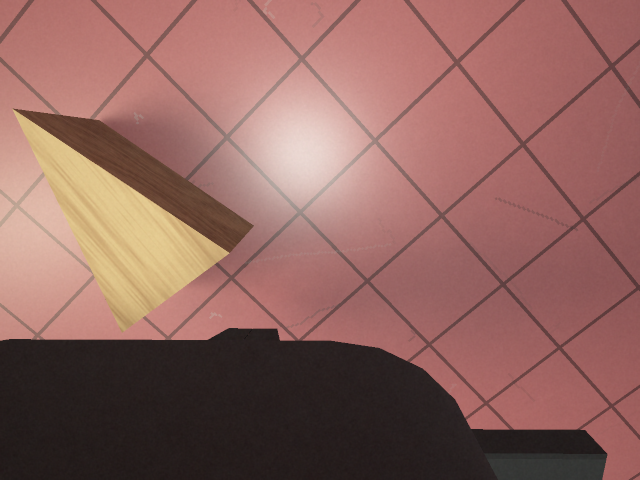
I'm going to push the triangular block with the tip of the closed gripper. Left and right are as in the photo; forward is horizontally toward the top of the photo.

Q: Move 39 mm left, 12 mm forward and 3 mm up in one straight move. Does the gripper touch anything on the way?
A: Yes

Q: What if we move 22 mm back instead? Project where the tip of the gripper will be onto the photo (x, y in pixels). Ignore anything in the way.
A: (256, 409)

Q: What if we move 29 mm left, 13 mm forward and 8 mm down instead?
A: (158, 283)
